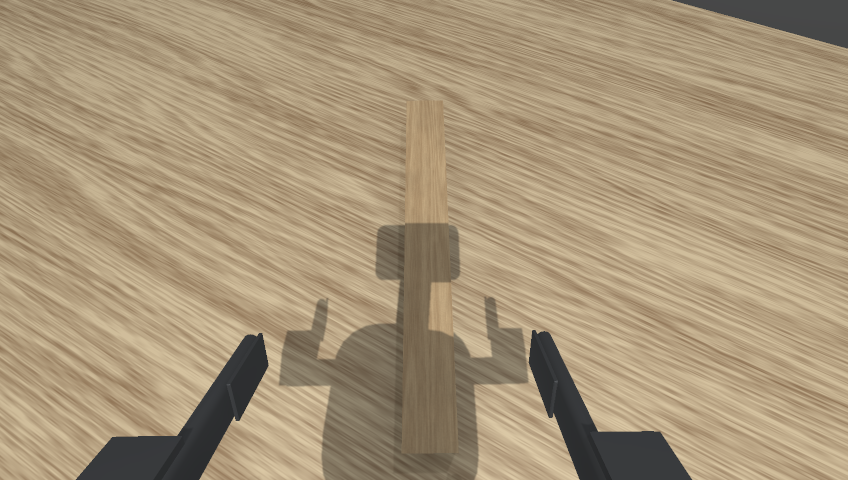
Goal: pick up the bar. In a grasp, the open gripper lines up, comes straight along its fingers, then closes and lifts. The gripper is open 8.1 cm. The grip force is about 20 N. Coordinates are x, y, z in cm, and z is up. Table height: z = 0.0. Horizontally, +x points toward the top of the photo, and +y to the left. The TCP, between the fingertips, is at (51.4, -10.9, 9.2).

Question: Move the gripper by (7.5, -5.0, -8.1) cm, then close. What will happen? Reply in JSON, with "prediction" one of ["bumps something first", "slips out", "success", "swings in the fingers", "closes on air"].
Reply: {"prediction": "bumps something first"}

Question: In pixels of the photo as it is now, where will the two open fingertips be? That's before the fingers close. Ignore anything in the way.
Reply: (427, 247) and (569, 245)
